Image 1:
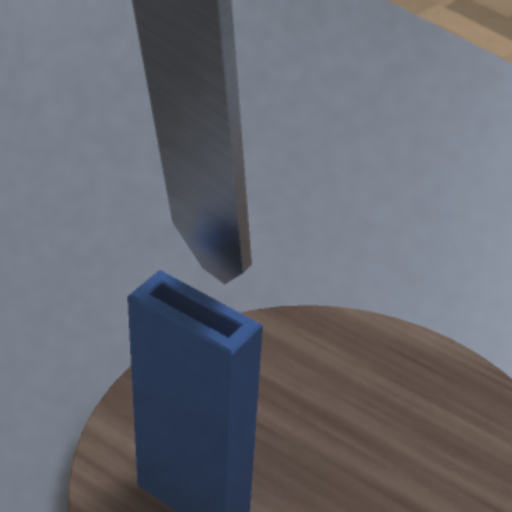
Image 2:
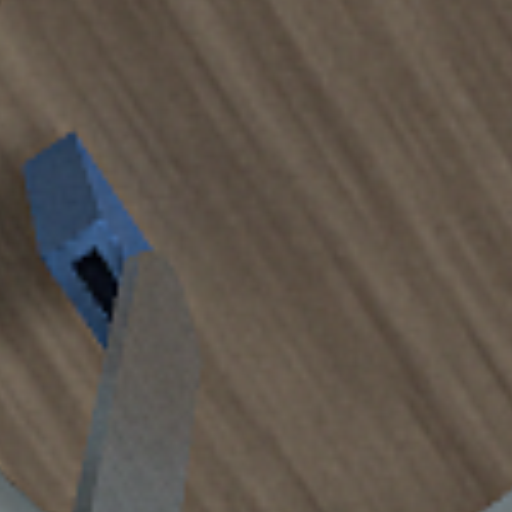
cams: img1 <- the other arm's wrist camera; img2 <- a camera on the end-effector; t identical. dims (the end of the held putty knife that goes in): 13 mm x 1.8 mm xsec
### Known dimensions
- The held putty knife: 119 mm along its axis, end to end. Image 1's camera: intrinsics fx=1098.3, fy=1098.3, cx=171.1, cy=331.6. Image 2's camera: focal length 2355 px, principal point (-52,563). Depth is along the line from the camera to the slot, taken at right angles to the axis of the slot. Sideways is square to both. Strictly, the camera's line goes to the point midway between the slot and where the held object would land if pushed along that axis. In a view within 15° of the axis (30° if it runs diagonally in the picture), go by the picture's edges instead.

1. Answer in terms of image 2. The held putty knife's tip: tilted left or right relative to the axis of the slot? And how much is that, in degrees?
14 deg right
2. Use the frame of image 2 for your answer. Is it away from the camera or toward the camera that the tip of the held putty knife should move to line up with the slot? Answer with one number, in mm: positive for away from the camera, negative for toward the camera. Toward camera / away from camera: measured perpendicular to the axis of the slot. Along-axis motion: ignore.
3
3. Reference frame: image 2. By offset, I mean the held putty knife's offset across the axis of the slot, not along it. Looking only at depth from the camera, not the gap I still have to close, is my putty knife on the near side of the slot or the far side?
It's on the near side.
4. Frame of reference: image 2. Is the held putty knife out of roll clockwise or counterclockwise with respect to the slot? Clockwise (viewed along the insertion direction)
clockwise
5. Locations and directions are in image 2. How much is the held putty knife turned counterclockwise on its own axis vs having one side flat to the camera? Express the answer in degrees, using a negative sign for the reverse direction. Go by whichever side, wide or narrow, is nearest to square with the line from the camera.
35
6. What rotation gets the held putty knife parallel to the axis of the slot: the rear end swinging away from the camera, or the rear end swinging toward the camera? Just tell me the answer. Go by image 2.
toward
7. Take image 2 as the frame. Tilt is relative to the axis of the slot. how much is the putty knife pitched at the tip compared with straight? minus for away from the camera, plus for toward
+9°
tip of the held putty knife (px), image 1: (215,274)
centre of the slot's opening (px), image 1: (194,308)
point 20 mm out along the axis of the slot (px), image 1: (194,194)
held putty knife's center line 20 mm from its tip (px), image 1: (204,190)
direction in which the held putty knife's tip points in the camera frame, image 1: [0.10, 0.48, 0.87]
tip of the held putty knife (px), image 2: (170,271)
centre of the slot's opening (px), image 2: (121,313)
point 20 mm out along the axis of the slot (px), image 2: (139,371)
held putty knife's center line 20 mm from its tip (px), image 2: (153,372)
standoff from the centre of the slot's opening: 1 mm
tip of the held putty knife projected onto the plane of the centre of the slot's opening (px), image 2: (169,268)
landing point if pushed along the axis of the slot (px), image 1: (215,280)
